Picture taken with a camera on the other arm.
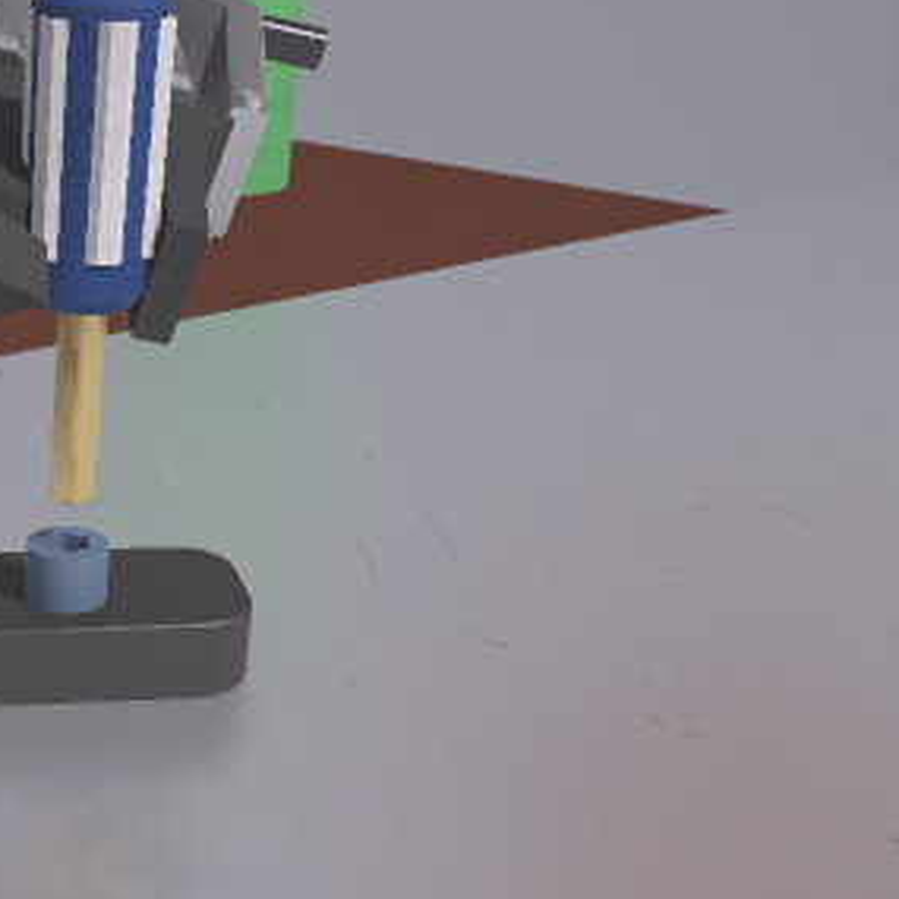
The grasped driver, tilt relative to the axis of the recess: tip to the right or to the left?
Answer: Left

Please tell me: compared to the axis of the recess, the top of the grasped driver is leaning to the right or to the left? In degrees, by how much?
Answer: 2° right

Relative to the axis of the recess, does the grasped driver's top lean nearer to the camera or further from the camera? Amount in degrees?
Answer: 2° nearer

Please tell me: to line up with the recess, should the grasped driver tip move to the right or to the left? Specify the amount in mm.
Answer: 0.6 mm left

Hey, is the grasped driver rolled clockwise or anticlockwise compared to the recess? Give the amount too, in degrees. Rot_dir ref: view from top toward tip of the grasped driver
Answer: Hard to tell from this view: probably between 20° clockwise and 13° anticlockwise. A closer look or another angle would help.

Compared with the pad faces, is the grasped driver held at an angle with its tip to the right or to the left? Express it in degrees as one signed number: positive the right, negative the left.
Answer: 11
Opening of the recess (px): (67, 542)
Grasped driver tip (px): (71, 497)
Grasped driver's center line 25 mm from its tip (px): (79, 375)
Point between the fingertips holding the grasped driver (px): (82, 269)
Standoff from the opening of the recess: 9.7 mm
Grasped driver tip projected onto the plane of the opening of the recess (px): (70, 543)
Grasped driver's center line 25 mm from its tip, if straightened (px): (74, 374)
